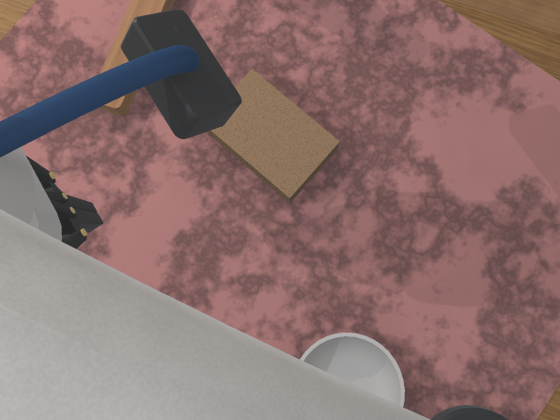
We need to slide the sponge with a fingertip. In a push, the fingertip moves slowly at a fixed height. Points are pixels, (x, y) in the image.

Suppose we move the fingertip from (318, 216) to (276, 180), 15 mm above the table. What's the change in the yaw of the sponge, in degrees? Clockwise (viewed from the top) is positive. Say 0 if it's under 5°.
16
